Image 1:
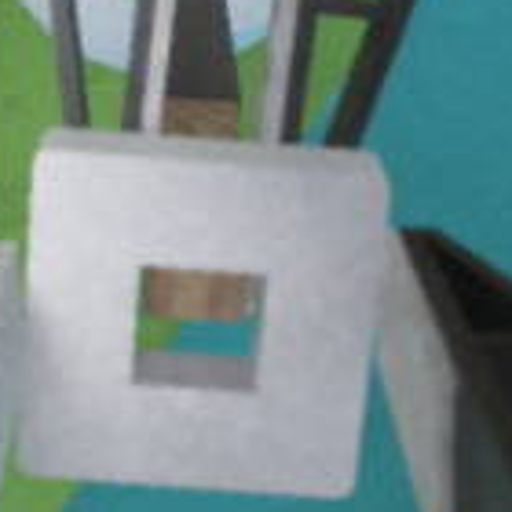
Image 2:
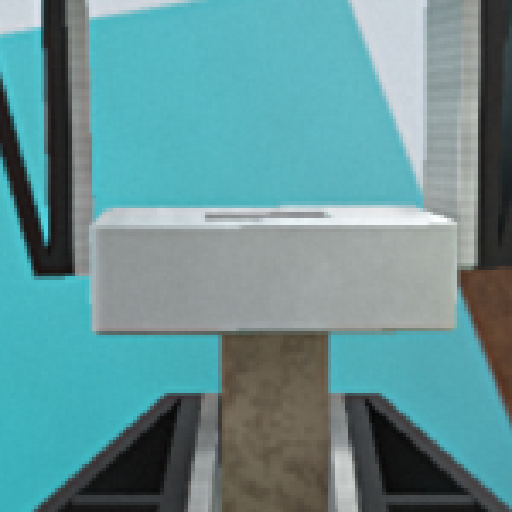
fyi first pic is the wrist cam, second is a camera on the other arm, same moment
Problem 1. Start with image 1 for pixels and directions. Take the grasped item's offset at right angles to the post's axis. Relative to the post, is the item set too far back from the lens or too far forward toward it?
Too far back from the lens, 2.2 mm.

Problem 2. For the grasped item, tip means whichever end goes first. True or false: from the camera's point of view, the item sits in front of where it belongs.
False

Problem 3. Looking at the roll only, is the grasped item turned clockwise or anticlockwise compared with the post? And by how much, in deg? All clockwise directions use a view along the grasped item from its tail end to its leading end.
0°

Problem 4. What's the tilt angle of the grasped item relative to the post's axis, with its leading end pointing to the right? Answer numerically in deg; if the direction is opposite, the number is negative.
0

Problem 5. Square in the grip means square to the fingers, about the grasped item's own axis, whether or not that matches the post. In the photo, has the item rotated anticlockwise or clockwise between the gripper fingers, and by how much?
It has rotated 6° clockwise between the fingers.

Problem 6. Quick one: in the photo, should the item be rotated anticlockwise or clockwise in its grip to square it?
It should be rotated anticlockwise in its grip.
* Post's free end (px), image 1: [197, 270]
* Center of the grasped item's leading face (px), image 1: [197, 297]
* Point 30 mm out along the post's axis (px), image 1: [201, 415]
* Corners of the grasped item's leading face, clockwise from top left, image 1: [42, 125], [380, 151], [343, 458], [24, 435]
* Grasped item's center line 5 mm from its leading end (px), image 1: [198, 317]
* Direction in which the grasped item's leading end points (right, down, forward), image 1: [0.00, -0.32, 0.95]
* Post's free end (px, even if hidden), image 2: [272, 318]
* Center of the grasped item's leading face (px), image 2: [268, 313]
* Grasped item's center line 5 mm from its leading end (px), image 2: [267, 251]
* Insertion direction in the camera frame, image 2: [0.01, 0.98, 0.19]
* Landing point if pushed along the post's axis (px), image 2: [268, 315]
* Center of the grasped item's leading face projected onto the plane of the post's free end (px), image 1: [197, 296]

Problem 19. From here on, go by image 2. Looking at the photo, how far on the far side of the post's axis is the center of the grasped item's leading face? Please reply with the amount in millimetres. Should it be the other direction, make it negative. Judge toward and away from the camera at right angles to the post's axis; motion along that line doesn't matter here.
2.2

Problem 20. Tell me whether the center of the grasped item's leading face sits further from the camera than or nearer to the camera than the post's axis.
Further
